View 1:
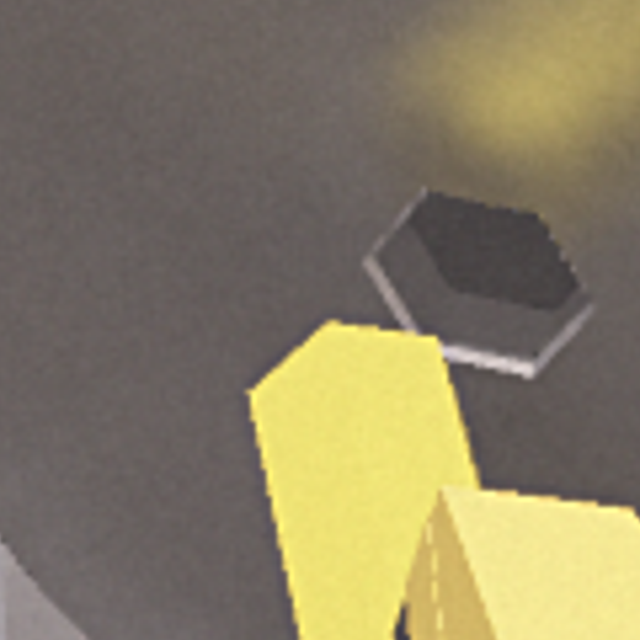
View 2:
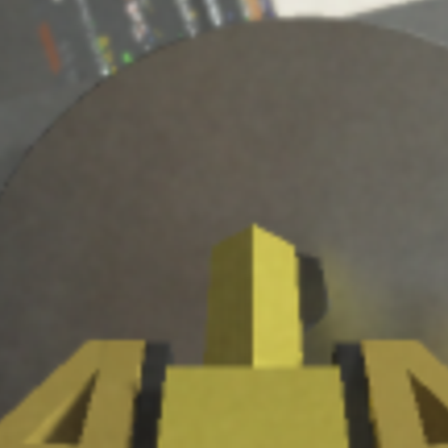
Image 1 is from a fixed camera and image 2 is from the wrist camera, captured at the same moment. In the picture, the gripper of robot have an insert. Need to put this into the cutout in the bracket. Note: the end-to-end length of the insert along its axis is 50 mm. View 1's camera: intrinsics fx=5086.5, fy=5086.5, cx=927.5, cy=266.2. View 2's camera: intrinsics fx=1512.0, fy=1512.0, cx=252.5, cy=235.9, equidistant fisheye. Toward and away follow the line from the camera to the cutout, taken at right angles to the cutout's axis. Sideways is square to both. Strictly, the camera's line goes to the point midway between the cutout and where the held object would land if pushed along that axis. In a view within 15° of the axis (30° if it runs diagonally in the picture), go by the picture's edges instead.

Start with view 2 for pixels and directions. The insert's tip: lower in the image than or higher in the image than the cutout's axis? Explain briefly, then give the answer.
Leading end at (253, 268), cutout at (282, 293)
Gap along the axis ≈ 8.4 mm
Pushed straight in, it lands at (267, 268)
Its miss has a component of 25.1 px toward the top of the picture
Scale that way ≈ 9.33 px/mm
Offset = 25.1 / 9.33 = 2.7 mm
Final answer: higher
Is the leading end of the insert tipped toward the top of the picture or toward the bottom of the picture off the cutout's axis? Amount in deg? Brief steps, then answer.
Leading end at (253, 268)
30 mm back along its center line: (253, 411)
If it were straight, that would be at (185, 265)
The difference has a component of 147.2 px toward the bottom of the picture
At about 12.02 px/mm, that's 147.2 / 12.02 = 12.2 mm
Its tail end leans asin(12.2 / 30) = 24° that way, so its leading end points toward the top of the picture
Final answer: 24 degrees up
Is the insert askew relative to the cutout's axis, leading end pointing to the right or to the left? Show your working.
Leading end at (253, 268)
30 mm back along its center line: (253, 411)
If it were straight, that would be at (185, 265)
The difference has a component of 59.9 px to the right
At about 11.78 px/mm, that's 59.9 / 11.78 = 5.1 mm
Its tail end leans asin(5.1 / 30) = 10° that way, so its leading end points to the left
Final answer: left
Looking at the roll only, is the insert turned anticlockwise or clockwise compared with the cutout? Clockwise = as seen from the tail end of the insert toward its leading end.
clockwise
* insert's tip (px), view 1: (356, 405)
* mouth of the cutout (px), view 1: (478, 284)
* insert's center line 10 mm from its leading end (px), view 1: (390, 545)
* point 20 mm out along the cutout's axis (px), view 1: (340, 574)
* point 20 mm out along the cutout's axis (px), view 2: (247, 295)
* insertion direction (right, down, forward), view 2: [0.19, 0.03, 0.98]
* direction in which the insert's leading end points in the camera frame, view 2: [0.00, -0.38, 0.92]
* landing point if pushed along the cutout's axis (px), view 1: (414, 289)
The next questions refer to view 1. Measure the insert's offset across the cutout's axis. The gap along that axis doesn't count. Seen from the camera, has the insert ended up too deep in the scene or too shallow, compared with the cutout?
Too deep
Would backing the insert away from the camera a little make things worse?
Yes
